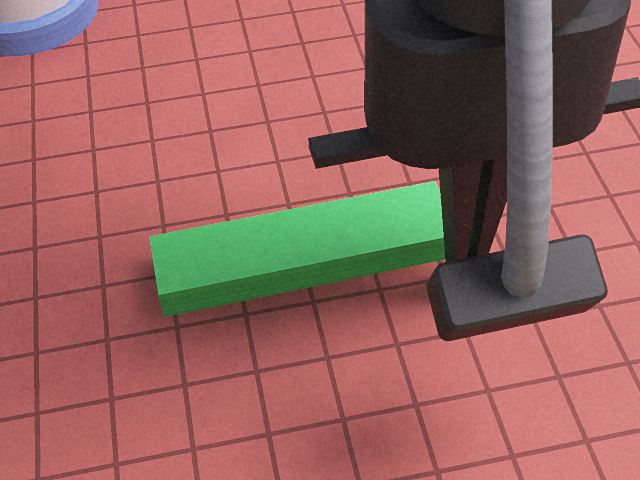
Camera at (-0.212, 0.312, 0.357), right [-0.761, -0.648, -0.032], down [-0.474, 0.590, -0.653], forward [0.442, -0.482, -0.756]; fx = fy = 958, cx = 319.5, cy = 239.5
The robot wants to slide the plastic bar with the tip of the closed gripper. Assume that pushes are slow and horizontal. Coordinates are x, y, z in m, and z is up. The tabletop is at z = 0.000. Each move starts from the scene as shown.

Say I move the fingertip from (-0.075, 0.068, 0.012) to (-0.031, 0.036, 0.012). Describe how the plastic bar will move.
It slides, and turns counterclockwise by about 25° (seen from above).

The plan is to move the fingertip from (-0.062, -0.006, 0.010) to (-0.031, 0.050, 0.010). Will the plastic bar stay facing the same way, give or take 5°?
Yes.
